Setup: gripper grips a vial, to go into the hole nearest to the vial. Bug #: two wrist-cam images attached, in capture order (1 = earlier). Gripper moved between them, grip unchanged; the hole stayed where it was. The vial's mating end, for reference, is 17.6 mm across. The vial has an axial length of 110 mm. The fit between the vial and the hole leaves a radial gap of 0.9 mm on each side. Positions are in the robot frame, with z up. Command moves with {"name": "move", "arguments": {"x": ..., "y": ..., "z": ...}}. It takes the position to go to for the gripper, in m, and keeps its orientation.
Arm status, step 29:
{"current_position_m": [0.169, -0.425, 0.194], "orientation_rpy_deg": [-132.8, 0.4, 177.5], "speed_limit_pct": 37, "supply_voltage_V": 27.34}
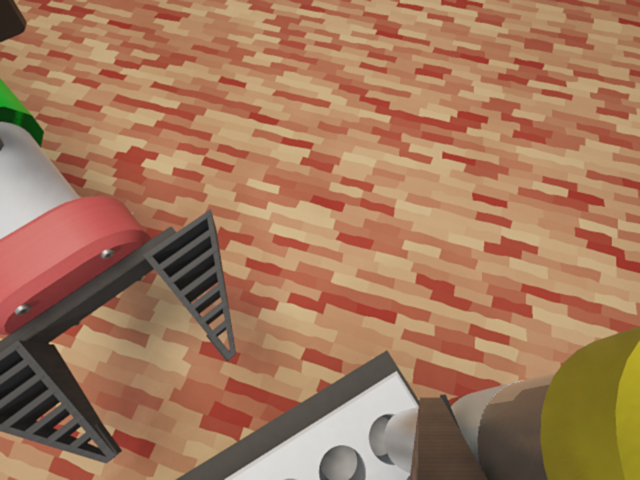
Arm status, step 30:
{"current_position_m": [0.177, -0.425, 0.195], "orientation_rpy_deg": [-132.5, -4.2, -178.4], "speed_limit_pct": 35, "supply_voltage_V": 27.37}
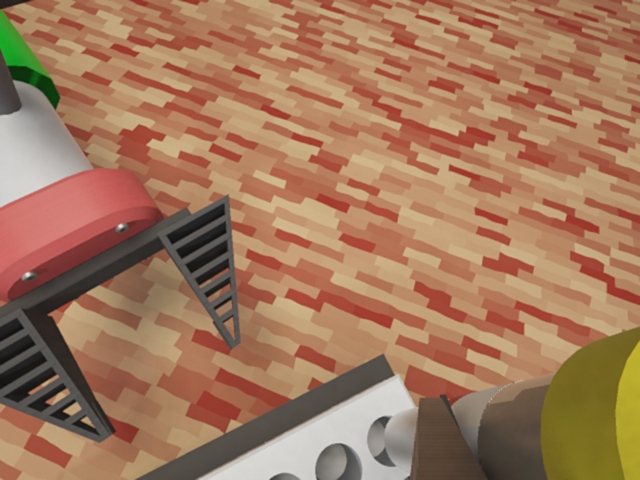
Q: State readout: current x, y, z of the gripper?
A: [0.177, -0.425, 0.195]
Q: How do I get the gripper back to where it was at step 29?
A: {"name": "move", "arguments": {"x": 0.169, "y": -0.425, "z": 0.194}}
